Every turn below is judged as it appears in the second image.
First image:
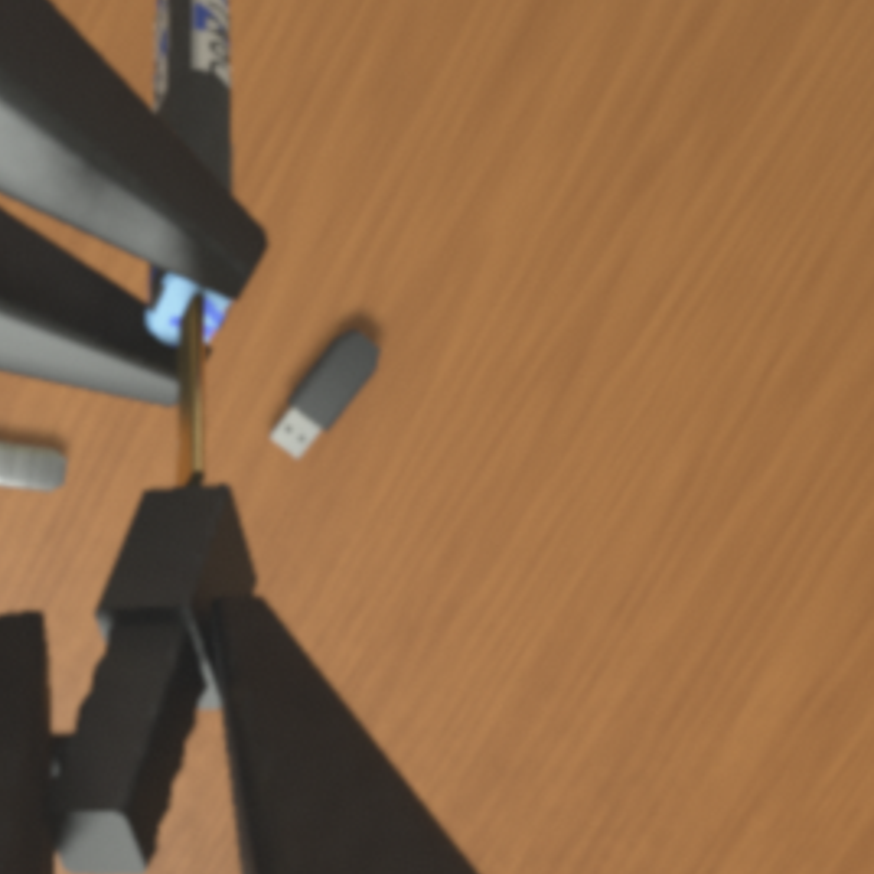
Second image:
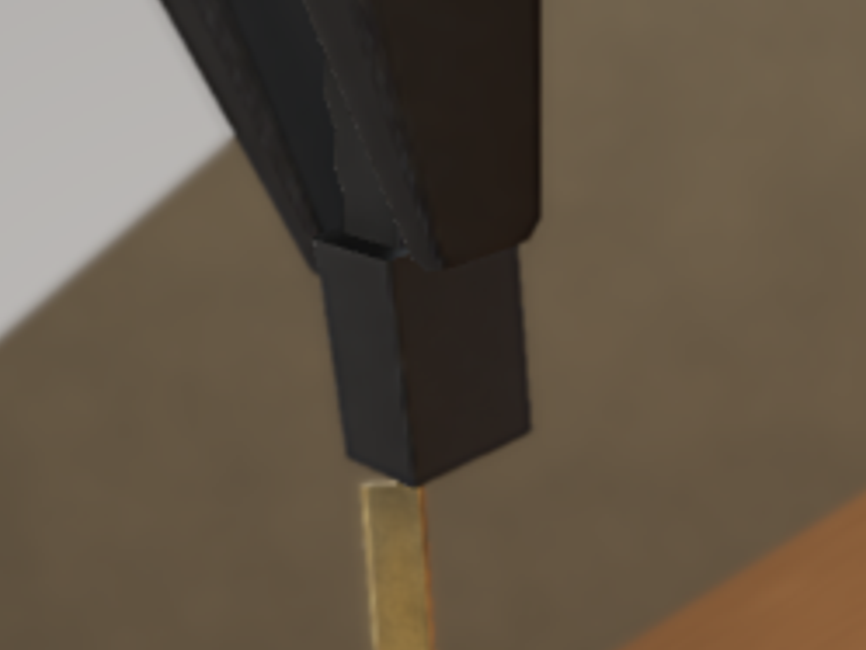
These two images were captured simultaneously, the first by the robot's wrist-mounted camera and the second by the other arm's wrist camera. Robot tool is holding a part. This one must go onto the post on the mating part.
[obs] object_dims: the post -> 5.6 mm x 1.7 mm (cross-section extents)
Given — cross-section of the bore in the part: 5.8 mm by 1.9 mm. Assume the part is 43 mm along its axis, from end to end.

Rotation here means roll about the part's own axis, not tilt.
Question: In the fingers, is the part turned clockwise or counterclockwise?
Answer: Counterclockwise
